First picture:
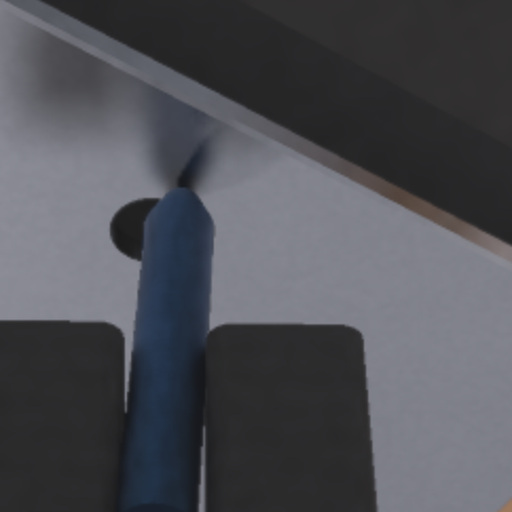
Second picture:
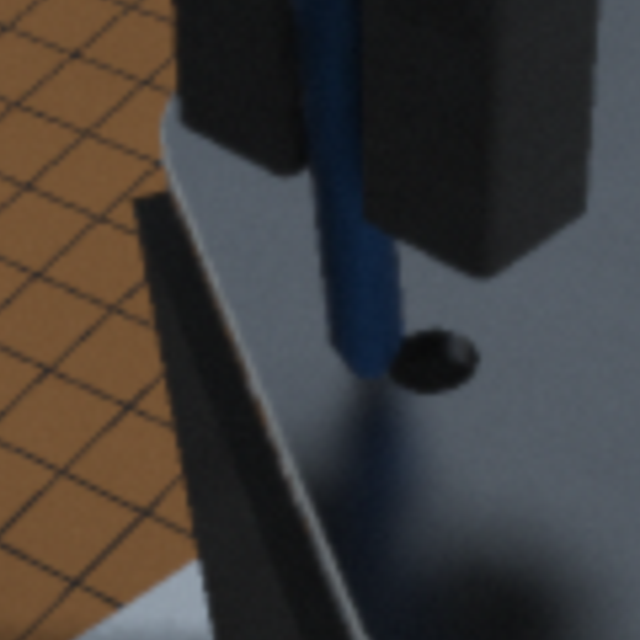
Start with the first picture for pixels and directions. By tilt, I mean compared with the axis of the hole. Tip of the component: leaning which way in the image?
Right

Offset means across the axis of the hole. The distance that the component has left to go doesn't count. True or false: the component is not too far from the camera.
True

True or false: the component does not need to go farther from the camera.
False

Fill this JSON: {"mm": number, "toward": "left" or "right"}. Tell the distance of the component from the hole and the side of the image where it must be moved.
{"mm": 2.3, "toward": "left"}

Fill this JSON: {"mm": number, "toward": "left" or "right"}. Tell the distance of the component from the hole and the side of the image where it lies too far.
{"mm": 2.3, "toward": "right"}

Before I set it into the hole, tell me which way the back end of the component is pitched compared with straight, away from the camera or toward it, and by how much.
Toward the camera by 2°
